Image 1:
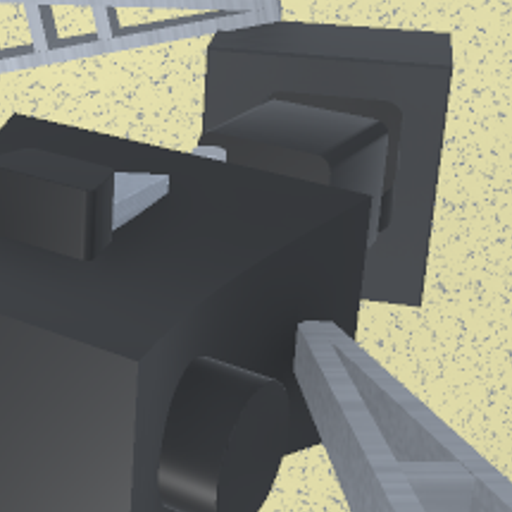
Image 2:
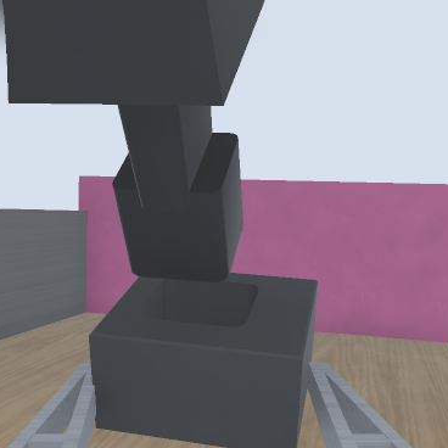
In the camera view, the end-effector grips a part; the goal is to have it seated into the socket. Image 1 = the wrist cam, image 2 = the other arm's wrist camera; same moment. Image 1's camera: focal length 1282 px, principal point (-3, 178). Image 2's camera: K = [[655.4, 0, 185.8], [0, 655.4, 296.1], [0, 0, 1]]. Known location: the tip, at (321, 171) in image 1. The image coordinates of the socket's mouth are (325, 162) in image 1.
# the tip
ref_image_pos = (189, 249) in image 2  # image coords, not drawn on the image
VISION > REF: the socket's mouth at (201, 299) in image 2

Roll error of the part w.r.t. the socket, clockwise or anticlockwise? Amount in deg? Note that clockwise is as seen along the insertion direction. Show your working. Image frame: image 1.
Across its tip, its midline runs from (315, 229) to (327, 111)
Matched to the socket, that would run from (315, 229) to (327, 111)
So it's rolled about 0°
Final answer: 0 degrees

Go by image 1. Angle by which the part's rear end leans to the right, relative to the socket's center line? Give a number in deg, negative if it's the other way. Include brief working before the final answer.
Tip at (321, 171)
50 mm back along its center line: (131, 290)
If it were straight, that would be at (287, 330)
The difference has a component of 162.5 px to the left
At about 9.45 px/mm, that's 162.5 / 9.45 = 17.2 mm
Its rear end leans asin(17.2 / 50) = 20° that way, so its tip points to the right
Final answer: -20

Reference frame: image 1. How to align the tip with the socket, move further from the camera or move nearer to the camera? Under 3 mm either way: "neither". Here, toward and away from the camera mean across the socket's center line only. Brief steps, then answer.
Image 1: tip at (321, 171), socket at (325, 162)
Image 2: tip at (189, 249), socket at (201, 299)
Let g be the gap along the axis, d the offset away from image 1's camera, and s the offset to the right in image 1
s ≈ -0.3 mm
In image 1 it looks 1.3 mm out along the axis: 0.33 g + 0.94 d = 1.3
In image 2 it looks 9.5 mm out along the axis: 0.91 g - 0.14 d + 0.39 s = 9.5
Solving: g = 10.2 mm, d = -2.2 mm
Final answer: neither
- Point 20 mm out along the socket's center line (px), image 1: (315, 212)
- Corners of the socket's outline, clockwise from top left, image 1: (260, 89), (406, 102), (390, 235), (250, 219)
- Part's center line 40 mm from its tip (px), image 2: (160, 40)
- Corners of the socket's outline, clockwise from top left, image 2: (165, 276), (261, 284), (244, 328), (134, 316)
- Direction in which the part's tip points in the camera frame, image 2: [0.11, 0.72, 0.68]
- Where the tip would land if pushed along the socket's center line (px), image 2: (189, 299)
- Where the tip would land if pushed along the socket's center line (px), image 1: (326, 148)

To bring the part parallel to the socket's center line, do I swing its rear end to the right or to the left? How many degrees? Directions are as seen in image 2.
Right, 6 degrees

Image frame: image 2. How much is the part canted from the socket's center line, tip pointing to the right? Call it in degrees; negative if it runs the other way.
6
